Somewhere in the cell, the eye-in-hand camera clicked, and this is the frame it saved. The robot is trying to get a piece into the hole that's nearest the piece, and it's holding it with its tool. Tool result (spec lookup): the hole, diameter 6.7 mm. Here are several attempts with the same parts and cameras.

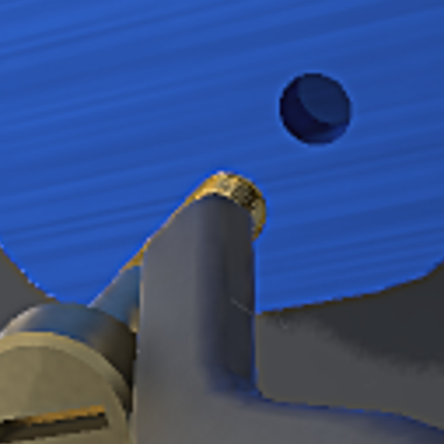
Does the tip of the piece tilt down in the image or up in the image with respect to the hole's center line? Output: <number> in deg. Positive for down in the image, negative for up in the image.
0

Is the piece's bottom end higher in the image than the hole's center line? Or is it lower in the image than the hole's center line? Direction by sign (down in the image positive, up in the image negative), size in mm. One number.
0.0
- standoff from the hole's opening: 27.1 mm

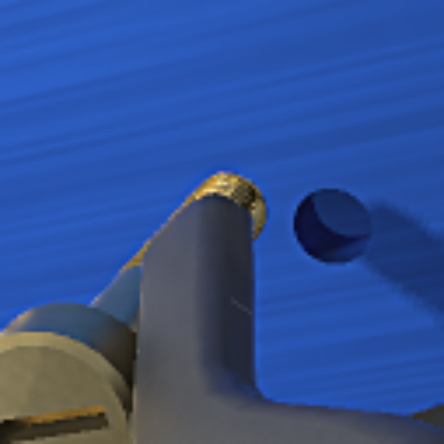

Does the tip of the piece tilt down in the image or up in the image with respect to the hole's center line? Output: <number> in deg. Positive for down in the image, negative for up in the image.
0

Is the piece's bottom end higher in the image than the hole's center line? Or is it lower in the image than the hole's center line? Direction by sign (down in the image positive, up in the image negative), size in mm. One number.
-5.2
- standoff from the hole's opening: 12.0 mm

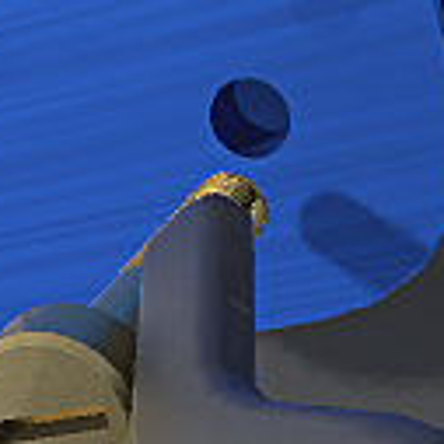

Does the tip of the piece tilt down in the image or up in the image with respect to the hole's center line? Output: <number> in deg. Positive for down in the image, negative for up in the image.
+2

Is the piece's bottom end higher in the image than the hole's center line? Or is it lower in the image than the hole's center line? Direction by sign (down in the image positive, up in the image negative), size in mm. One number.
+4.5
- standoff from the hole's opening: 7.8 mm

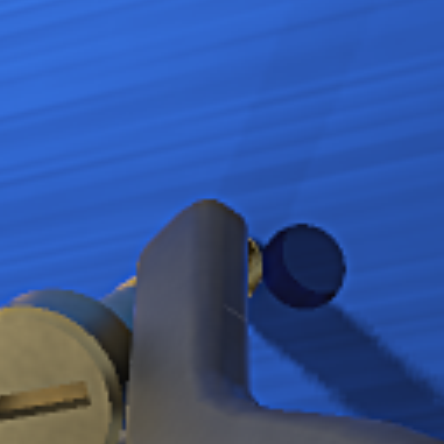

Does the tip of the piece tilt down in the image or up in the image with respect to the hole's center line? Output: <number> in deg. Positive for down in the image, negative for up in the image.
-2
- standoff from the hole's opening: 0.3 mm

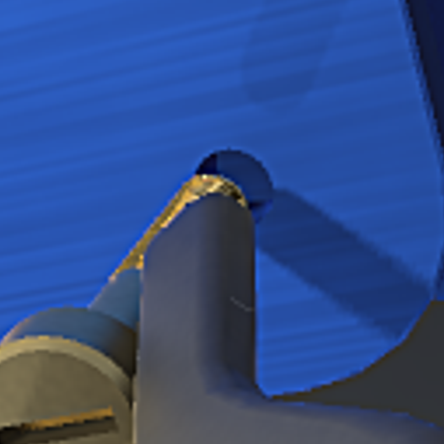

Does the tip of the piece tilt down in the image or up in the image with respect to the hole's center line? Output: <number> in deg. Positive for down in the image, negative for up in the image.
0

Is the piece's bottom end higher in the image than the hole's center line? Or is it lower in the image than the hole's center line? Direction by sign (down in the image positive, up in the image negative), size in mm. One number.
-0.1
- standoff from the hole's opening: 5.1 mm

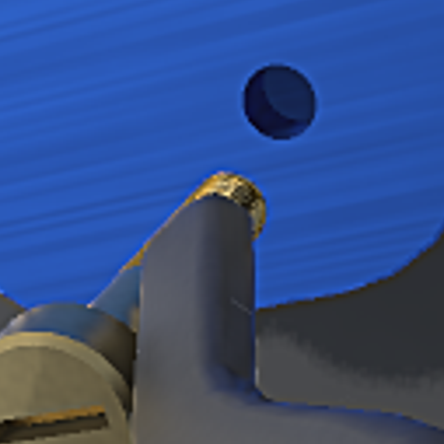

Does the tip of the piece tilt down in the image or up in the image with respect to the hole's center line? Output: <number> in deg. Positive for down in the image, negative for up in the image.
-2

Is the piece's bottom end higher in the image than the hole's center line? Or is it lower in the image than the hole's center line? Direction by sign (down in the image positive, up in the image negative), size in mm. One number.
+2.7
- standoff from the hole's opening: 21.9 mm

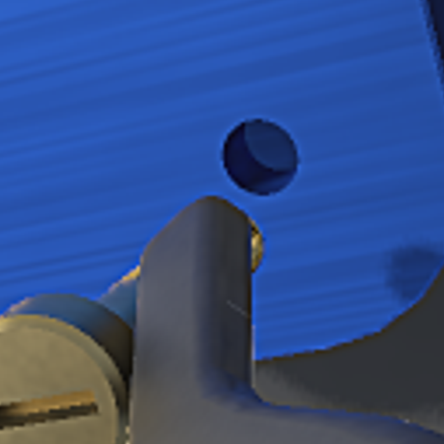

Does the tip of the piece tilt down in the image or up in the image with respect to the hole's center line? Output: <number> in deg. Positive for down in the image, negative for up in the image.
+6

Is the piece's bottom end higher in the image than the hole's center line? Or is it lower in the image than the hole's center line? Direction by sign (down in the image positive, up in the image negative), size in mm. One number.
+1.8
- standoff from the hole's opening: 15.8 mm

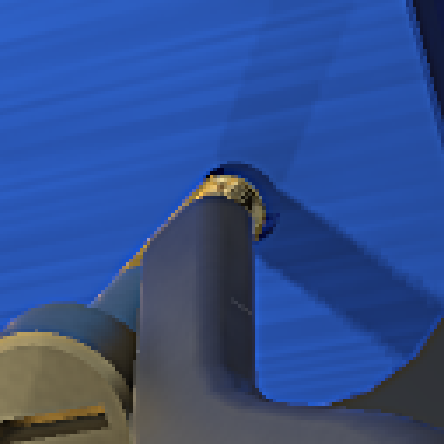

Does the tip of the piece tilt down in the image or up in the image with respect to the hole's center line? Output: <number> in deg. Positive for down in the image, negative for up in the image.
0

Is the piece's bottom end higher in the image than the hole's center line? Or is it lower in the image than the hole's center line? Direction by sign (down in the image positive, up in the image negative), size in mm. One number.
-0.2
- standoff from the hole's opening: 1.9 mm
